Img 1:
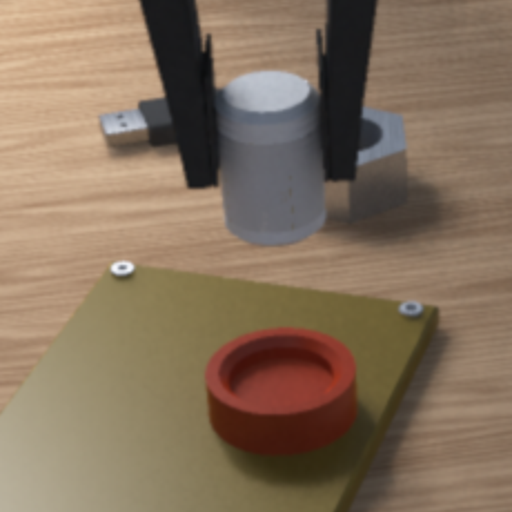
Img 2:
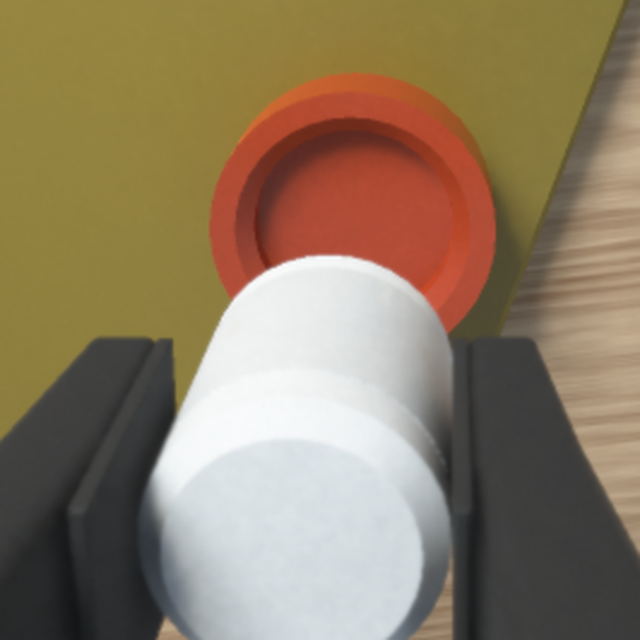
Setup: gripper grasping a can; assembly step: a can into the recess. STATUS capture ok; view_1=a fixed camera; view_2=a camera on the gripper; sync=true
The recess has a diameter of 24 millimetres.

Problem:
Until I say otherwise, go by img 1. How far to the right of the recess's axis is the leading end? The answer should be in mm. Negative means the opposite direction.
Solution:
1.0
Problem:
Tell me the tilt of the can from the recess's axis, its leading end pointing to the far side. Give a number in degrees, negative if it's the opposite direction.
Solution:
0
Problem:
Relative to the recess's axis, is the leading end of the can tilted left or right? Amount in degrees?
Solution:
0°
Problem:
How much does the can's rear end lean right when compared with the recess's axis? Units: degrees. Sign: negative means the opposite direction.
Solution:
0
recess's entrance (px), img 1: [280, 369]
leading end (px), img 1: [275, 225]
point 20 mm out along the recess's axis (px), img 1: [275, 295]
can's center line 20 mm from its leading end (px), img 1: [270, 144]
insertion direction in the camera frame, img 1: [0.01, 0.84, 0.54]
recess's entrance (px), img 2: [352, 232]
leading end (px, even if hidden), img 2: [333, 362]
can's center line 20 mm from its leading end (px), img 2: [311, 467]
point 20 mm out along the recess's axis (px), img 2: [339, 291]
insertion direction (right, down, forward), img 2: [0.00, -0.23, 0.97]
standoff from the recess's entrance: 38.1 mm
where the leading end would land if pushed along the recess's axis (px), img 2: [360, 233]
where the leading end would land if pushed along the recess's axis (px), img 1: [284, 369]
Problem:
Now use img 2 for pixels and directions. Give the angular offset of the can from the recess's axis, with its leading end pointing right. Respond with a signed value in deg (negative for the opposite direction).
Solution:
0
